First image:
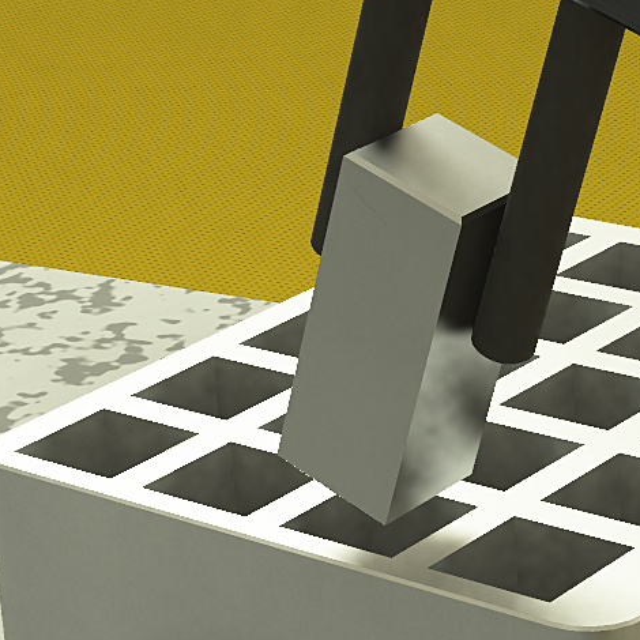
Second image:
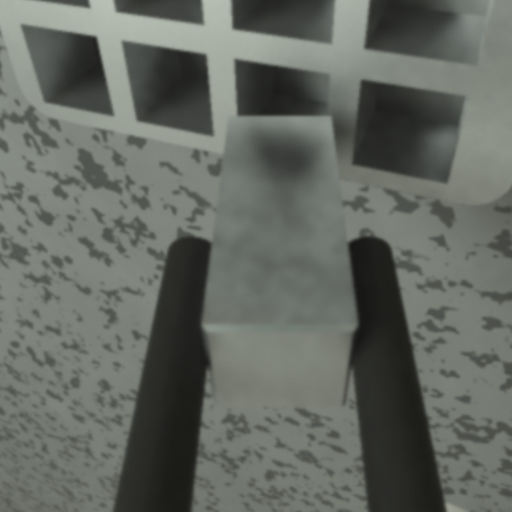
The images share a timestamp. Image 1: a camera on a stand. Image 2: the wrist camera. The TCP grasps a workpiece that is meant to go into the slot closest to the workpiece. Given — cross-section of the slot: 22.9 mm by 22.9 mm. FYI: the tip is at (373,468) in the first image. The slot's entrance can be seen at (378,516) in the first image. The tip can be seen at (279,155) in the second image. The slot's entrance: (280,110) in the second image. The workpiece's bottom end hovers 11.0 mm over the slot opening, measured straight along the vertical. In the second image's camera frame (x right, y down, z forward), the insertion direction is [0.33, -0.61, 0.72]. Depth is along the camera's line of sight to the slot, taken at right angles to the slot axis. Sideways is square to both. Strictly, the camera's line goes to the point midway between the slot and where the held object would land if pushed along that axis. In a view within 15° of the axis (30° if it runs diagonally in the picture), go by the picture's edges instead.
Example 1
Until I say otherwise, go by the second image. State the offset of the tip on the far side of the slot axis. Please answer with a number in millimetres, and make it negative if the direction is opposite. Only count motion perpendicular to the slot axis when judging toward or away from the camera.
2.8
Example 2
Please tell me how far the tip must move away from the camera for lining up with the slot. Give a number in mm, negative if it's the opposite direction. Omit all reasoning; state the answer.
-2.8
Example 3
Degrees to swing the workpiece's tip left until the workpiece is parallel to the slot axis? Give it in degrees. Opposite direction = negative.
-18
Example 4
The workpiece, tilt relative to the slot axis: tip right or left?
left
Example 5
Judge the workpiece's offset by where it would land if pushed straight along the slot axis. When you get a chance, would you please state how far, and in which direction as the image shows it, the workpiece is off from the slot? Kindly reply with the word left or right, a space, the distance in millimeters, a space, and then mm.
right 5.5 mm
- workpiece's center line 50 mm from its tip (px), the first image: (440,197)
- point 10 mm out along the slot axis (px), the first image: (375,458)
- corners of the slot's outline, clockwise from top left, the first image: (278,526), (367,477), (479,506), (391,558)
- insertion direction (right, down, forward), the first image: [0.07, 0.92, 0.39]
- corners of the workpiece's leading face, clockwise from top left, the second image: (232,117), (327,117), (322,190), (237,190)
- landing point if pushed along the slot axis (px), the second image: (294,131)
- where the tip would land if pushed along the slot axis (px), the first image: (377,532)
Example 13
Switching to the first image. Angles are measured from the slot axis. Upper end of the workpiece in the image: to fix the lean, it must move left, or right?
left
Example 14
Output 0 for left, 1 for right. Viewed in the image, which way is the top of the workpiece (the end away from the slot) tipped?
1
